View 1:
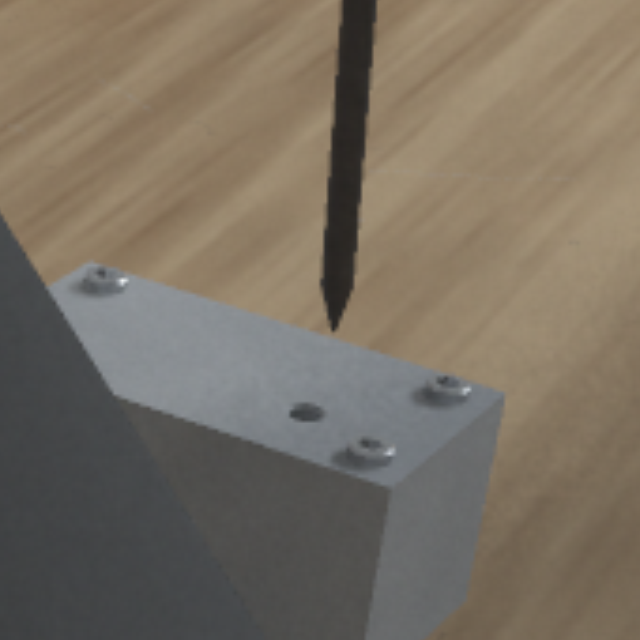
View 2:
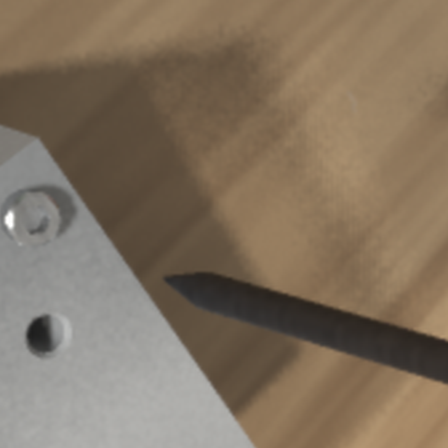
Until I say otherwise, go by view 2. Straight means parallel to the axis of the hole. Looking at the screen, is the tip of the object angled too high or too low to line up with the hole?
Too low

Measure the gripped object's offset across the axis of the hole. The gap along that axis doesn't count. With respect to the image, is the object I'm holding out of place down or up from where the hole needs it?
up

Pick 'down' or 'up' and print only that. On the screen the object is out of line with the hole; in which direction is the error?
up

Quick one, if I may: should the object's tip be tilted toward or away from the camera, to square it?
Away
